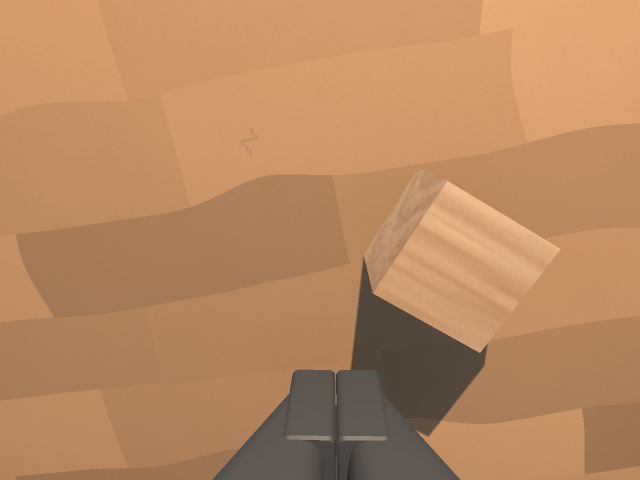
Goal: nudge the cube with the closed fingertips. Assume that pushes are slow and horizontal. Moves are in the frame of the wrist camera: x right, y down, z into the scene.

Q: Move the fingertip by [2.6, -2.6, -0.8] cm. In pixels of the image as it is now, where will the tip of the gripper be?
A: [458, 296]

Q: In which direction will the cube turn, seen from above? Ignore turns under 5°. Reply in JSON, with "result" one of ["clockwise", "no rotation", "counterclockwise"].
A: {"result": "counterclockwise"}
